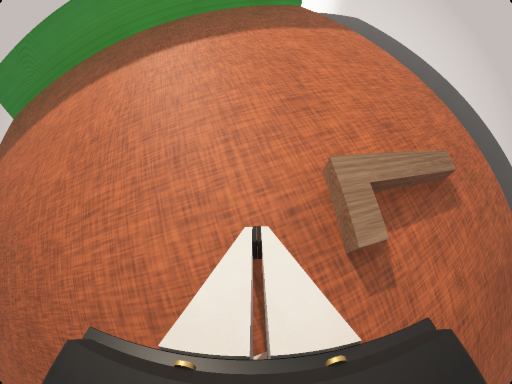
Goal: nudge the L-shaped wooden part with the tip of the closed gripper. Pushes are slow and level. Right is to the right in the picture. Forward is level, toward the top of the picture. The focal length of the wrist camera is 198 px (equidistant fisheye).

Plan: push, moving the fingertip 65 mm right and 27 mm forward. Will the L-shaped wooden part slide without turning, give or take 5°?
Yes.

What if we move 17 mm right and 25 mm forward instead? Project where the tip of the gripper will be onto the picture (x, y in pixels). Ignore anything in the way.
(282, 196)

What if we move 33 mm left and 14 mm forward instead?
(206, 213)

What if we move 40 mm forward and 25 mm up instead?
(256, 155)

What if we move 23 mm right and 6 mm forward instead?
(293, 224)
